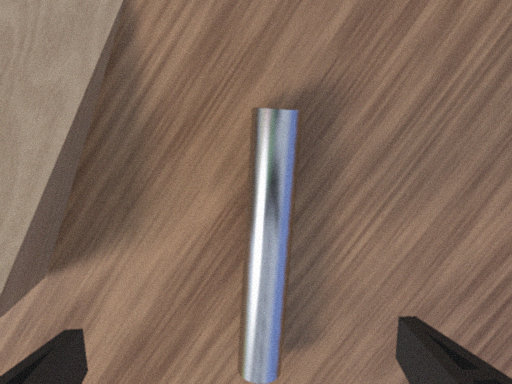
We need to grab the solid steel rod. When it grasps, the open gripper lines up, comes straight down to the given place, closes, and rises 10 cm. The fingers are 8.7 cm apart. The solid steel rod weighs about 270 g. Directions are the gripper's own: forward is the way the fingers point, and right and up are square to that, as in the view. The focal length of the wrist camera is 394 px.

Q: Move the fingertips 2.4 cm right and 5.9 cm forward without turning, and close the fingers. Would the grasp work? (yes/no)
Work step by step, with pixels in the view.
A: Open fingertips: (194, 261) and (396, 255)
Their height above the table: 0.6 cm
Way in: clear.
The fingers overlap it by 1.3 cm from their tips.
Width at the pads: 1.9 cm
Once gripped, the pads press on it head-on.
Weight: about 270 g
Center of mass: (267, 248), 0.6 cm horizontally from the middle of where it's gripped
The pads can hold that.
Answer: yes

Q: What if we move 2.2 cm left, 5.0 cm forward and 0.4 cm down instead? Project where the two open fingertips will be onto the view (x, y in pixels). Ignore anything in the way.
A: (77, 284) and (294, 277)
